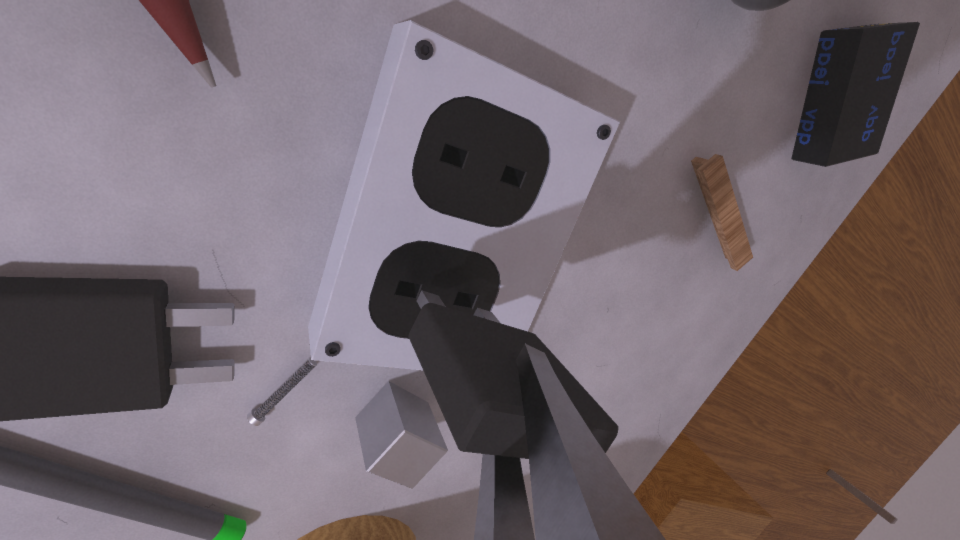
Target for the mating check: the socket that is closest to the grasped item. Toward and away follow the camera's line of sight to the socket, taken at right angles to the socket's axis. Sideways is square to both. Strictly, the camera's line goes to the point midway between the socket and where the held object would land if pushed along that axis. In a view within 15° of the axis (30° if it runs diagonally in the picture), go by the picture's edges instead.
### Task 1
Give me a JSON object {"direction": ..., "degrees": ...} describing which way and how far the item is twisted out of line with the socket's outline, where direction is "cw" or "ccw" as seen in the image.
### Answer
{"direction": "cw", "degrees": 7}

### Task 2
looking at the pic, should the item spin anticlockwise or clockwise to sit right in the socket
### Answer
anticlockwise

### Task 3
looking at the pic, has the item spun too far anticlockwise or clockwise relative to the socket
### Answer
clockwise

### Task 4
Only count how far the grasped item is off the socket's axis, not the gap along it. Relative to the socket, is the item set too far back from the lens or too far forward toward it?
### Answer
Too far back from the lens, 3.3 mm.

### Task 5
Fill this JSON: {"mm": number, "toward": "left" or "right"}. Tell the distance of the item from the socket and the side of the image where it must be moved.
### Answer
{"mm": 3.0, "toward": "left"}
